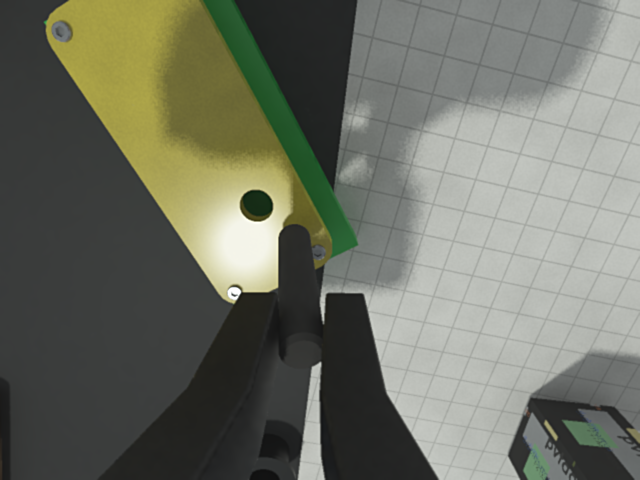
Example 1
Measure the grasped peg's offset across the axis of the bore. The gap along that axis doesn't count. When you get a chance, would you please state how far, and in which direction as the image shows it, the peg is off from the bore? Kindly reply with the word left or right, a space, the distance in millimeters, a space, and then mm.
right 15 mm

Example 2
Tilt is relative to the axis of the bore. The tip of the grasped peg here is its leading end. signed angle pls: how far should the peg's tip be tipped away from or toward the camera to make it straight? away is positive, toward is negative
+6°

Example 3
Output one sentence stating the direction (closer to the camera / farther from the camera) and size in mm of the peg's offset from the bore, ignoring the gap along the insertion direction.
The peg is 5 mm farther from the camera.

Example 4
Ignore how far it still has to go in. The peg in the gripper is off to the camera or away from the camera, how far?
Away from the camera, 5 mm.

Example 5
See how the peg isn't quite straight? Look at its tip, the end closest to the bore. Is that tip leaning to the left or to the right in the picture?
Left

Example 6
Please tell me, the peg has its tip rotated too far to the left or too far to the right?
Too far to the left.

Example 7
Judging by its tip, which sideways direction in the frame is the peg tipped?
Left
